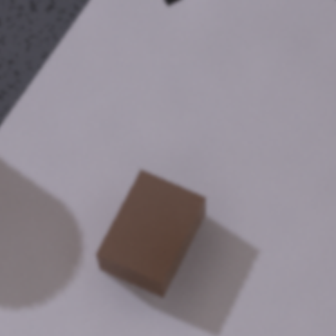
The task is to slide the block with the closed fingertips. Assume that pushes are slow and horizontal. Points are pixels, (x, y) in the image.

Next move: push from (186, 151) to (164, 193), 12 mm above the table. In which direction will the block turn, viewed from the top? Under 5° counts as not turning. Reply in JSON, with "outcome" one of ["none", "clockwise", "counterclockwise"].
{"outcome": "none"}
